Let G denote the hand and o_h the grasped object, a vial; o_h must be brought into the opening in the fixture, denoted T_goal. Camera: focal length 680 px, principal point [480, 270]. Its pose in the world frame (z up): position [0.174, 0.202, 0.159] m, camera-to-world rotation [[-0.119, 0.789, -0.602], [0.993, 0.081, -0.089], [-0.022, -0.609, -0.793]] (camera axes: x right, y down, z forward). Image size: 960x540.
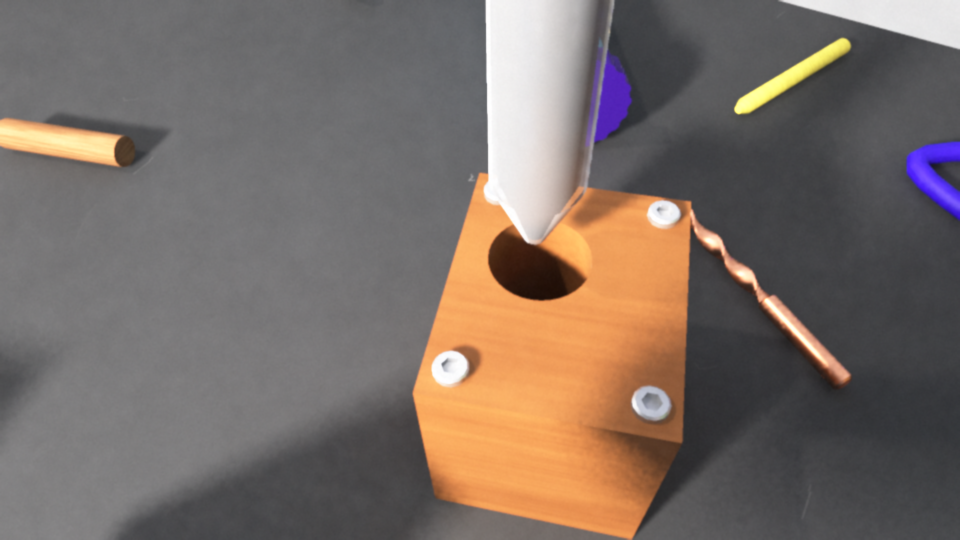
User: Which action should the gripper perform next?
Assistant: It's lined up and straight, so push it straight in.
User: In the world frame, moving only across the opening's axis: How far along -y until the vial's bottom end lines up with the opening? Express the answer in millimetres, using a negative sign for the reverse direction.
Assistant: -1.3
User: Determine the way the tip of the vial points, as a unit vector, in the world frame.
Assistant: [0.00, 0.00, -1.00]
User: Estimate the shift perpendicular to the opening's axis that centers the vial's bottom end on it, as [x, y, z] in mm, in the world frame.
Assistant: [-0.6, 1.3, 0.0]
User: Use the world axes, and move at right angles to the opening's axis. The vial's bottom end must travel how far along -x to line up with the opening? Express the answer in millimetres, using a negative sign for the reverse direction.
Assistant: 0.6
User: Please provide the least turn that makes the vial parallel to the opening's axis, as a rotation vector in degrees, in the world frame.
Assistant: [0, 0, 0]
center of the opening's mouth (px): [539, 258]
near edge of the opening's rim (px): [536, 300]
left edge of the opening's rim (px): [488, 254]
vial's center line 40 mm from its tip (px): [546, 54]
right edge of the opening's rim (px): [592, 261]
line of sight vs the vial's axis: 40°
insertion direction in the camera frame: [0.02, 0.61, 0.79]
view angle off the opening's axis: 39°
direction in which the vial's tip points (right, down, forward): [0.02, 0.61, 0.79]
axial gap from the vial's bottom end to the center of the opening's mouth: 7.4 mm
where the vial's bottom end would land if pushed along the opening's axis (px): [533, 259]
